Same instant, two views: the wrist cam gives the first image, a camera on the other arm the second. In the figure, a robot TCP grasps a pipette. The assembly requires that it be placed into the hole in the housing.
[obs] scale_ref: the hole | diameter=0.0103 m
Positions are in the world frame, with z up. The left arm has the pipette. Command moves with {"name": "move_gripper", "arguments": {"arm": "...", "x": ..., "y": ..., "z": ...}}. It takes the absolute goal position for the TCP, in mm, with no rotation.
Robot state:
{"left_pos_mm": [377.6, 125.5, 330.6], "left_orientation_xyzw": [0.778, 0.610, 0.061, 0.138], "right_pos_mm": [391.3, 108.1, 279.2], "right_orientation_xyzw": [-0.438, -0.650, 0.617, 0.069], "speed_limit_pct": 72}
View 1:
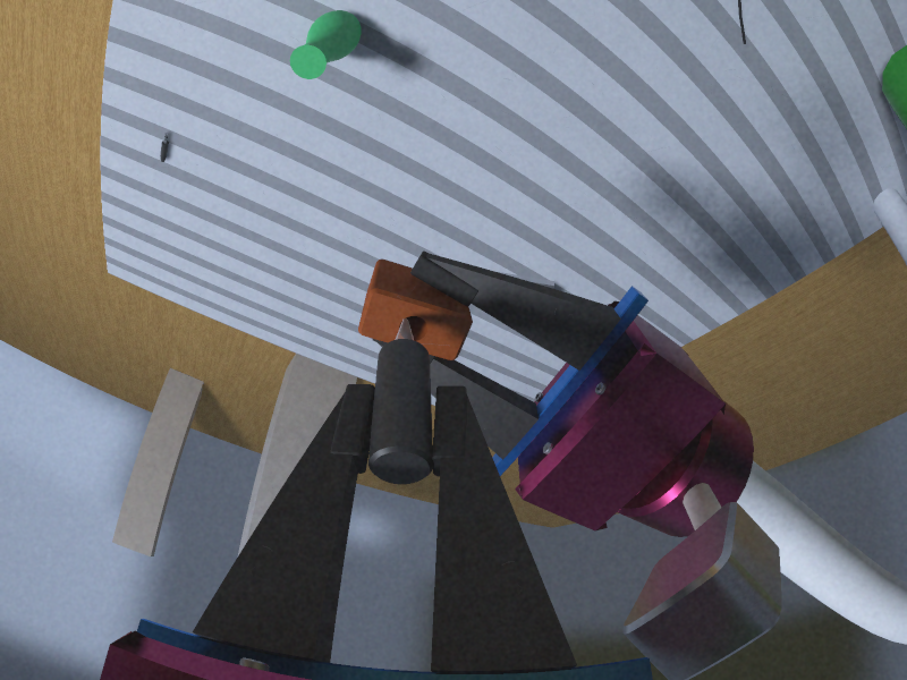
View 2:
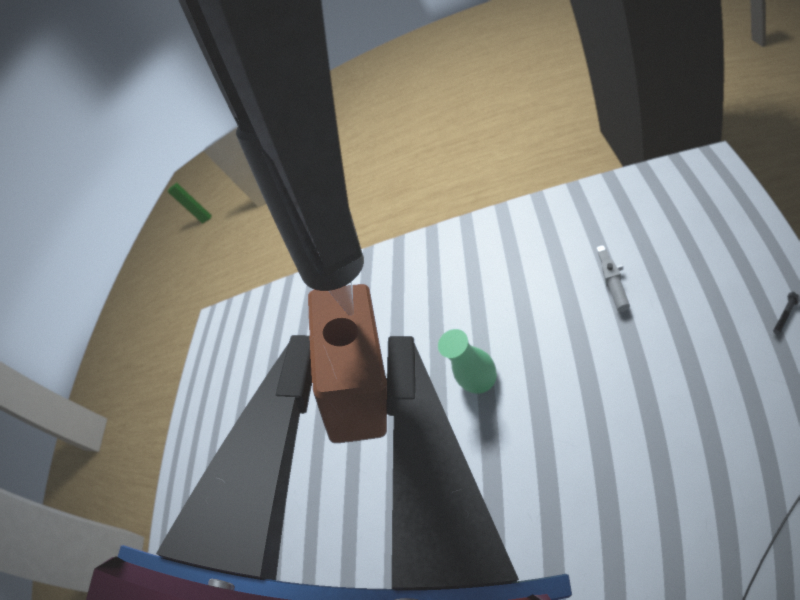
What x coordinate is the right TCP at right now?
391.3
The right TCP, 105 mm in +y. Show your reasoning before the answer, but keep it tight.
Now at [391.3, 108.1, 279.2]
Move by [0.0, 105.0, 0.0]
x: 391.3 + 0.0 = 391.3
y: 108.1 + 105.0 = 213.1
z: 279.2 + 0.0 = 279.2
So: {"name": "move_gripper", "arguments": {"arm": "right", "x": 391.3, "y": 213.1, "z": 279.2}}
